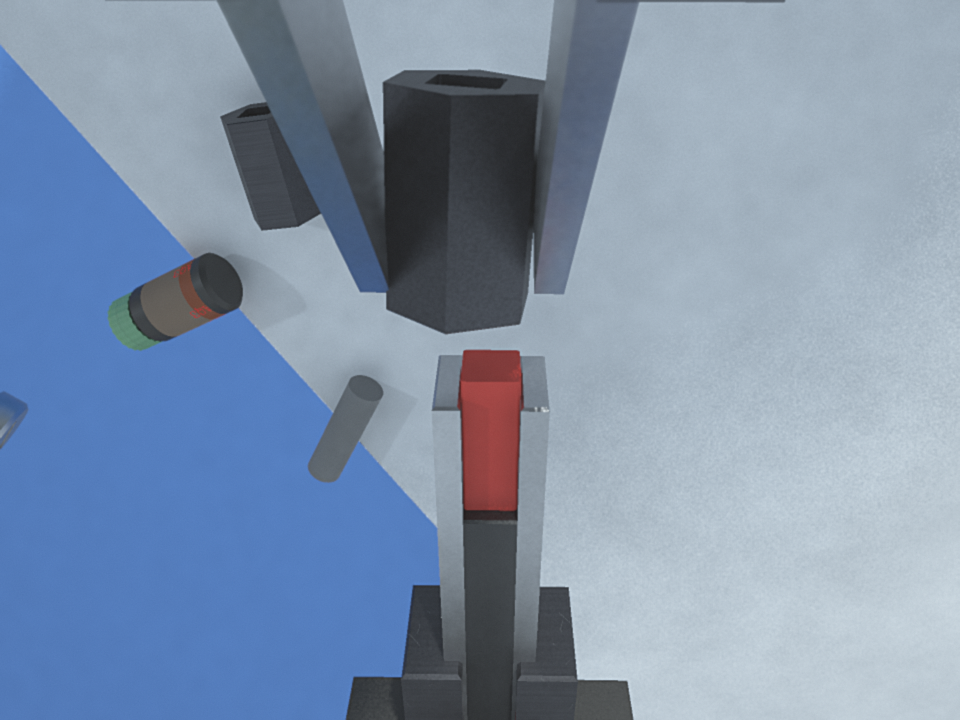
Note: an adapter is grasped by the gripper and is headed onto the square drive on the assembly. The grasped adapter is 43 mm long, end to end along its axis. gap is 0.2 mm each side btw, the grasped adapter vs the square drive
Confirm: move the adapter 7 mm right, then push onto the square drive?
Not yet. Swing the adapter's back end 3° left and 4° closer to the camera, pivoting on its leading end. Twist it 8° counterclockwise, as seen from its back end. Then make that move, and guide it straight on.
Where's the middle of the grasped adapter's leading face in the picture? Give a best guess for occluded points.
[459, 302]
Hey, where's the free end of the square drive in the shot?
[491, 365]
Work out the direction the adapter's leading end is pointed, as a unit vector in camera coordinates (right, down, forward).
[-0.05, 0.88, 0.48]
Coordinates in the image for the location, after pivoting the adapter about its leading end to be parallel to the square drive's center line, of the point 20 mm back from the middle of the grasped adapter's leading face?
[457, 209]
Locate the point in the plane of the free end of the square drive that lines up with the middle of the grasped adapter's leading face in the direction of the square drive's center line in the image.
[461, 364]
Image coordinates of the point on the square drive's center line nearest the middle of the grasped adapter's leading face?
[491, 302]
